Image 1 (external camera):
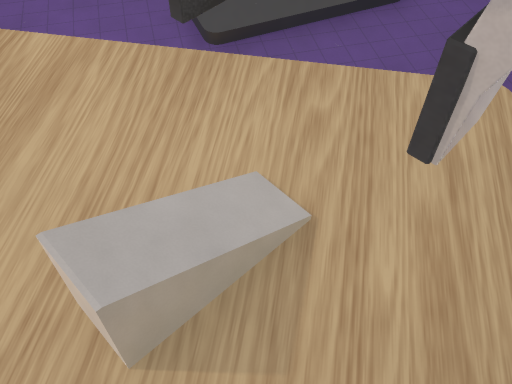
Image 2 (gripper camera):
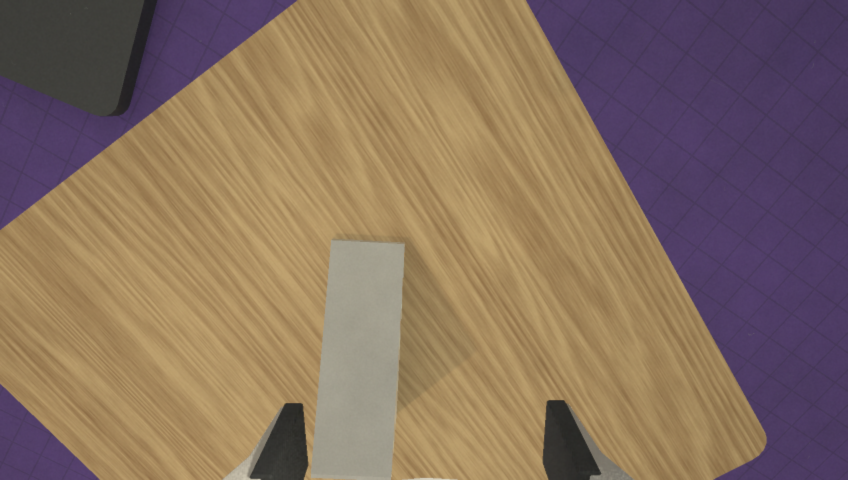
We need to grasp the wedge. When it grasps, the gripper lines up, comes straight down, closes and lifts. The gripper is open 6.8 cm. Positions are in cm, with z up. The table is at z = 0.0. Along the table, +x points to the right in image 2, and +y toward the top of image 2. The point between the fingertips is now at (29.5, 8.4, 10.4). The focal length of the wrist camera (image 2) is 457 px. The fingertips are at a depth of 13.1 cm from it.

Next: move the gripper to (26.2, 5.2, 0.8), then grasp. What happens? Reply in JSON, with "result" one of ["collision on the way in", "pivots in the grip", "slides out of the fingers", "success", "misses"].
{"result": "success"}

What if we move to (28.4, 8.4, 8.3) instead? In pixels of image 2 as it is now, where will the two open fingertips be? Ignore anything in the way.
(286, 391) and (492, 389)

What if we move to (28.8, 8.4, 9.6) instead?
(287, 417) and (512, 415)

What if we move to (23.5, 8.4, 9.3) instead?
(120, 410) and (340, 407)

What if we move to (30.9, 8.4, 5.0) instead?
(374, 343) and (543, 341)
